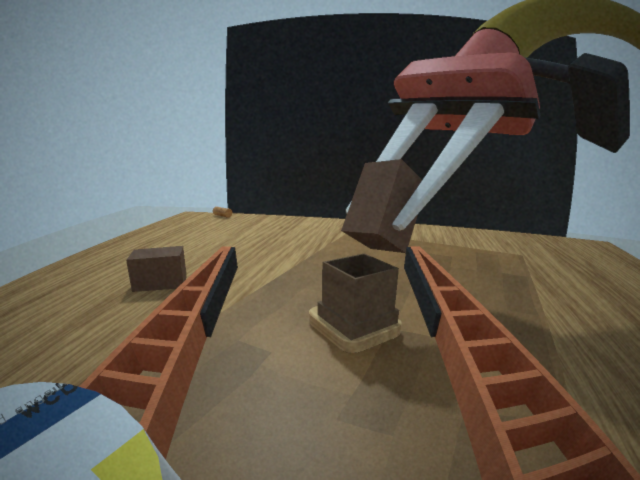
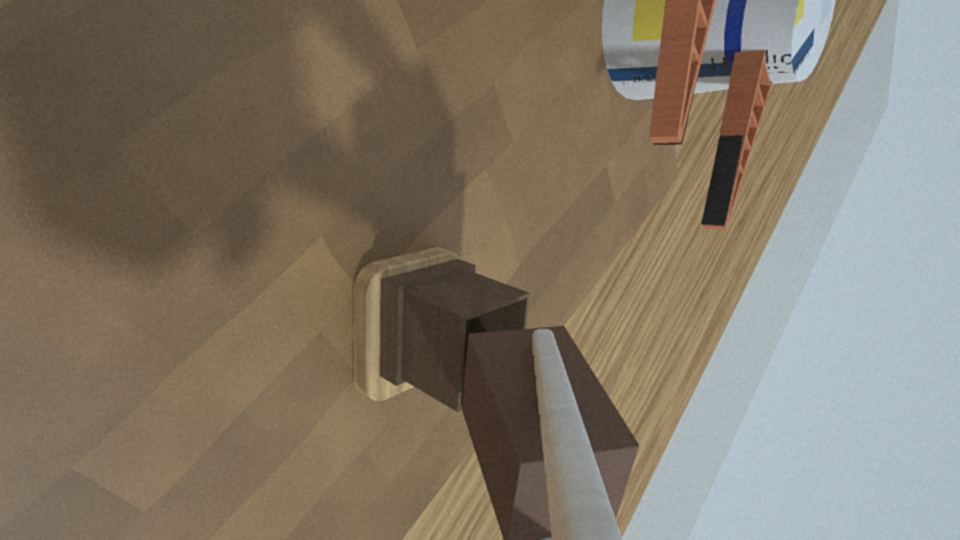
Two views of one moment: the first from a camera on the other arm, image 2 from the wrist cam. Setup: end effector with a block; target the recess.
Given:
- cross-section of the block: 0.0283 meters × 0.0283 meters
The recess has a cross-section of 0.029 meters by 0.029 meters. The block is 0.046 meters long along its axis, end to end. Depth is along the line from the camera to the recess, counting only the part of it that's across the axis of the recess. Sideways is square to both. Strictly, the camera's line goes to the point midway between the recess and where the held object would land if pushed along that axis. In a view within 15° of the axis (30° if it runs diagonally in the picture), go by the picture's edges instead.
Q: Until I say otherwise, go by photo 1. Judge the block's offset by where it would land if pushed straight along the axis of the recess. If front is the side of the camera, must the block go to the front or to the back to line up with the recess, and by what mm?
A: To the front, 3.5 mm.

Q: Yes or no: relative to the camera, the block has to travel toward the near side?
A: Yes

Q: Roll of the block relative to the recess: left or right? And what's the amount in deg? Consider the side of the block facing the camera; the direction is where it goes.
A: 5 degrees right

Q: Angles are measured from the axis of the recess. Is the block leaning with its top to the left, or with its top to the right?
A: Top to the right

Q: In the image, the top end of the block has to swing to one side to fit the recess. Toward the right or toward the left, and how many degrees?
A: Toward the left, 15°

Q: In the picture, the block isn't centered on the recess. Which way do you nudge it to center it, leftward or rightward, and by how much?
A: Leftward, 7.1 mm

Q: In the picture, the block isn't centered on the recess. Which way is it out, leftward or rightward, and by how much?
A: Rightward, 7.1 mm

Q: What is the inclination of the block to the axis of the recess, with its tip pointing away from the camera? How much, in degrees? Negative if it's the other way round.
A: -30

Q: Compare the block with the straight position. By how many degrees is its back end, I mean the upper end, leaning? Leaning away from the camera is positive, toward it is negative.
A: +30°

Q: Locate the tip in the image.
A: [373, 242]

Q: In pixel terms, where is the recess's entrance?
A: [360, 264]

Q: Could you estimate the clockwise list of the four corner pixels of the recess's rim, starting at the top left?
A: [325, 262], [363, 254], [395, 267], [355, 277]

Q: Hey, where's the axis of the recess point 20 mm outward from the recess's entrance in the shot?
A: [361, 231]

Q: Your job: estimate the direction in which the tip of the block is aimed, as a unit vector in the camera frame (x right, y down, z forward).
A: [-0.34, 0.92, -0.17]

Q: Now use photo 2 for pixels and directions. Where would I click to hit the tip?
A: [511, 368]

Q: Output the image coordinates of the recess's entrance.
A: [495, 350]

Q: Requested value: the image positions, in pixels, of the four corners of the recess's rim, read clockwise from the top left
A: [465, 320], [527, 297], [519, 376], [460, 406]

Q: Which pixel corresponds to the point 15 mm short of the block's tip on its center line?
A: [527, 403]

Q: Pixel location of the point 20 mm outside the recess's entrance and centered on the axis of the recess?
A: [545, 374]

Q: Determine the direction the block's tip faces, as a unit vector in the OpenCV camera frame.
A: [-0.25, -0.51, 0.82]

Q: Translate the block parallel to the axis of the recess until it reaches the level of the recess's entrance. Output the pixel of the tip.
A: [479, 352]

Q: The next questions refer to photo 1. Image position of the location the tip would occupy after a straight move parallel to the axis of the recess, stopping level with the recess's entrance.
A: [372, 263]

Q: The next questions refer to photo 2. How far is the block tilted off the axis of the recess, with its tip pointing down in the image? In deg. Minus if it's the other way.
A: -27

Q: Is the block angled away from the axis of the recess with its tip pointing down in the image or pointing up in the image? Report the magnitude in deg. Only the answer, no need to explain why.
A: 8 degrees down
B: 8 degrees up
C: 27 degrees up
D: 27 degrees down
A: C
